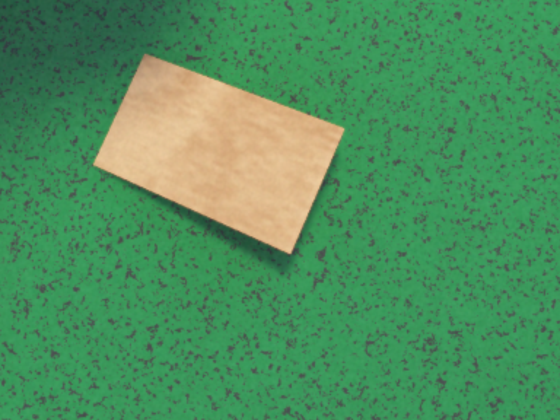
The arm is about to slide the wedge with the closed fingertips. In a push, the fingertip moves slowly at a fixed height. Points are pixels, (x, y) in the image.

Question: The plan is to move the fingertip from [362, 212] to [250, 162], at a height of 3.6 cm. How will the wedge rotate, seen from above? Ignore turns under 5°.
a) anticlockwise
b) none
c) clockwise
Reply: b
